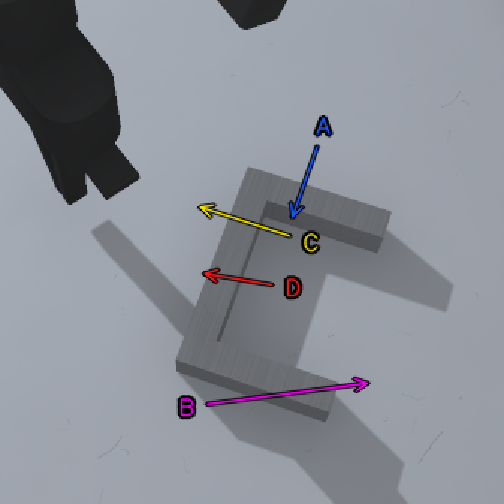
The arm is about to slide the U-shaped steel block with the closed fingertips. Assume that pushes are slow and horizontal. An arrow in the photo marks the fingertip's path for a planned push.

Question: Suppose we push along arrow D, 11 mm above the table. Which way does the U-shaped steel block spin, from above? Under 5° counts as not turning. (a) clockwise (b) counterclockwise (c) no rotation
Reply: c
